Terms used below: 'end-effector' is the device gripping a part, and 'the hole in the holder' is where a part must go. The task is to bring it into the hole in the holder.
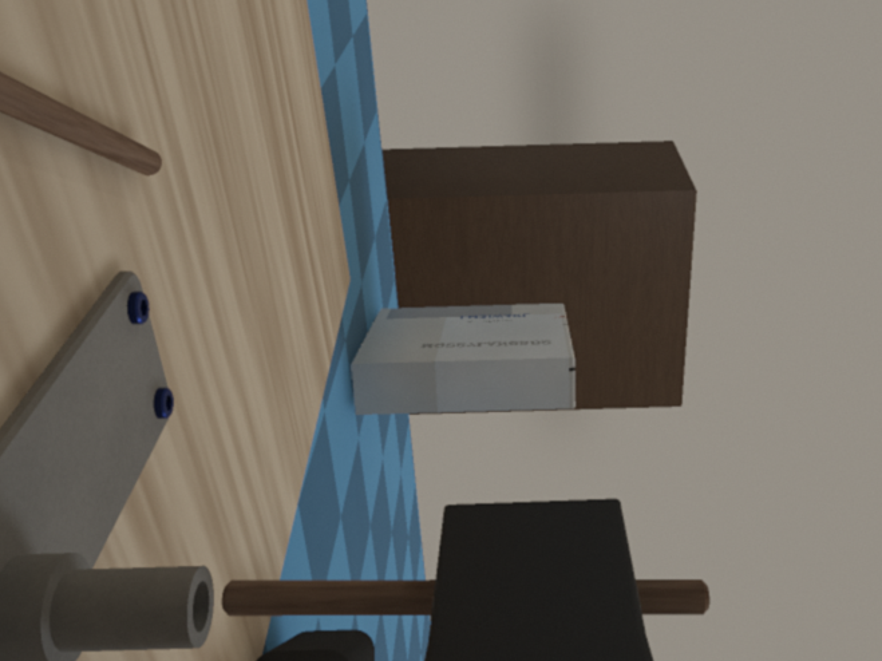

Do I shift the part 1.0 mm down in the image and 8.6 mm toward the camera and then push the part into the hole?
Yes. It's already straight, so go ahead.
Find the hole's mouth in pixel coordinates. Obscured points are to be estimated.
(201, 606)
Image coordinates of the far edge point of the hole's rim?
(209, 606)
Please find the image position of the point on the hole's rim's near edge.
(192, 606)
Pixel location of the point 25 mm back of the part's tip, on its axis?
(415, 597)
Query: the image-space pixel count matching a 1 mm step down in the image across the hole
8.6
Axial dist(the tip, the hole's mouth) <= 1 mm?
yes
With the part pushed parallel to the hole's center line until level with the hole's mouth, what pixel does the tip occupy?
(223, 597)
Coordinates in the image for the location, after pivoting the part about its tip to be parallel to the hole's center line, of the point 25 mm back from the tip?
(415, 592)
